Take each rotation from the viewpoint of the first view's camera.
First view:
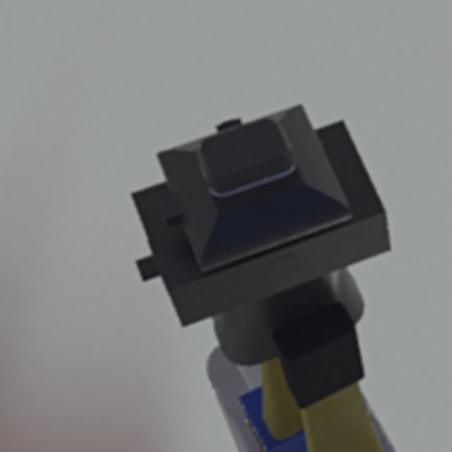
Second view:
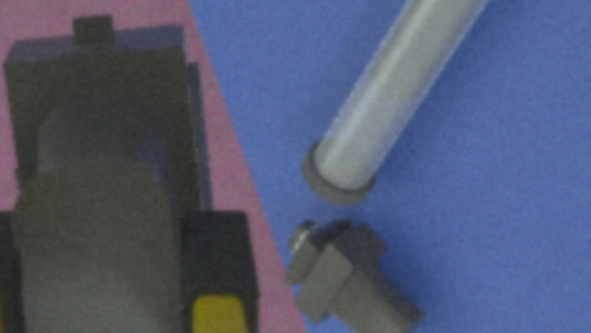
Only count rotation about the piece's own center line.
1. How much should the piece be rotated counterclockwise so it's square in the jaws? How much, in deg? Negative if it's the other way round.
6
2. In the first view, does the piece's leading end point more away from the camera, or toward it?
Toward
